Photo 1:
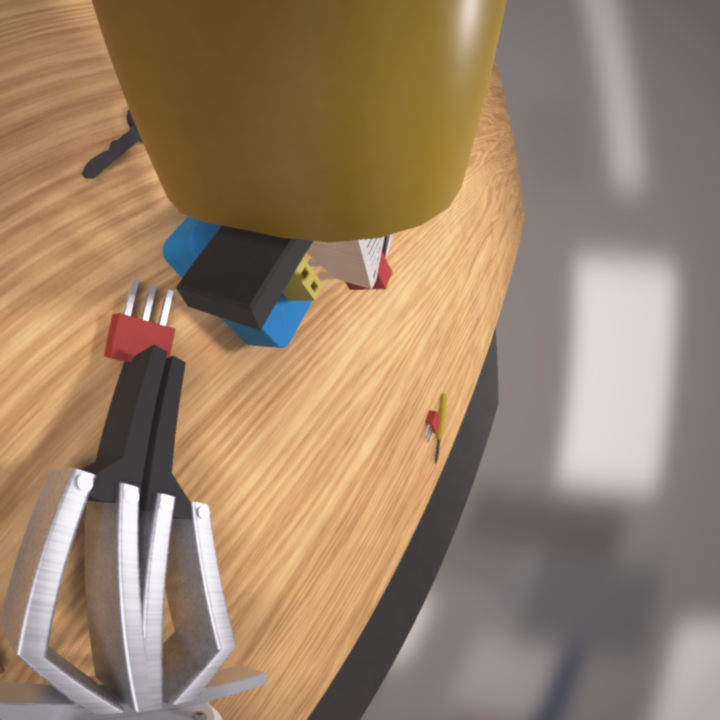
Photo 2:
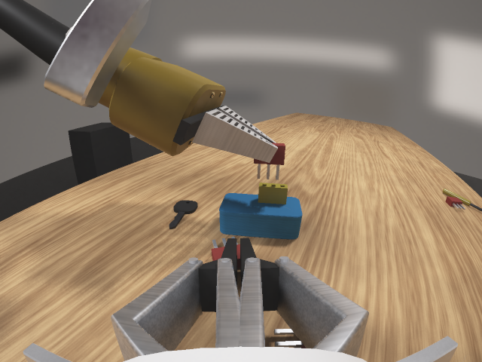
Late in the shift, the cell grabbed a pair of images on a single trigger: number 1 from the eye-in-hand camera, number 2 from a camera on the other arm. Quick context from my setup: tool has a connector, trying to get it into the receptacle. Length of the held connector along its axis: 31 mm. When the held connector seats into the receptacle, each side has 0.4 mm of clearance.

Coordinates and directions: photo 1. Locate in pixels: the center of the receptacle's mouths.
x=305, y=273
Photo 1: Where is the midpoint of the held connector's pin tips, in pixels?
x=310, y=262
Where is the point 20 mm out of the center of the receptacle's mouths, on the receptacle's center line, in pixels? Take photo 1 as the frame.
x=344, y=270
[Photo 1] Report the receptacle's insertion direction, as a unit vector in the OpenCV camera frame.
[-0.85, -0.08, 0.53]
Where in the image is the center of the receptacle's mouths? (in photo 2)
x=273, y=185
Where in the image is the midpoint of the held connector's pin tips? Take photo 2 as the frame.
x=267, y=178
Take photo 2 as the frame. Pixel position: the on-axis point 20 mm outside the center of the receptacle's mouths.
x=275, y=163
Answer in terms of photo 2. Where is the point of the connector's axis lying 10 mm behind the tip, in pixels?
x=268, y=167
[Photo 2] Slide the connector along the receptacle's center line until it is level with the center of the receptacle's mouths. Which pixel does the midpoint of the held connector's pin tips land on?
x=267, y=184
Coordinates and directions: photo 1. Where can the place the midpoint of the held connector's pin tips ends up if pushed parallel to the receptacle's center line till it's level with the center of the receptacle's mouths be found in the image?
x=299, y=263
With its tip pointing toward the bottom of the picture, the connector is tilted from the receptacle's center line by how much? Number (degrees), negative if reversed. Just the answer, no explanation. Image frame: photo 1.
0
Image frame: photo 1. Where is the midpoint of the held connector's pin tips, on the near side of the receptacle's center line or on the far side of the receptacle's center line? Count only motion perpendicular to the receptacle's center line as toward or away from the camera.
Near side
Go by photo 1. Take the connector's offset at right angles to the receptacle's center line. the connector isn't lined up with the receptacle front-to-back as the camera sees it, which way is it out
forward, toward the camera
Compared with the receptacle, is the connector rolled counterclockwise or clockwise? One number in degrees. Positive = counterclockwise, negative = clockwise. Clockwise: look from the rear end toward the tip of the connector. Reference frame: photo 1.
2
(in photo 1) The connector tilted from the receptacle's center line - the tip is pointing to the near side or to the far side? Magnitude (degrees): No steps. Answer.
0°
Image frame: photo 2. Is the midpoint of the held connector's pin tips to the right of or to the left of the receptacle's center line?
Left
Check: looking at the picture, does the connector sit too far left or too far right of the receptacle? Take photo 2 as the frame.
Too far left
